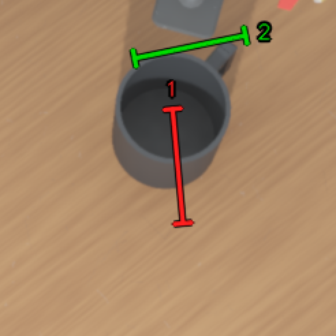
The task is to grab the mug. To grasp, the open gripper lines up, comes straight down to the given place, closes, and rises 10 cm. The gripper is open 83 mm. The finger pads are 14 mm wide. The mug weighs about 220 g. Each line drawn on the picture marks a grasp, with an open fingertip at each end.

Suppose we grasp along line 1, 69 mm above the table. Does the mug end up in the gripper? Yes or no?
Yes
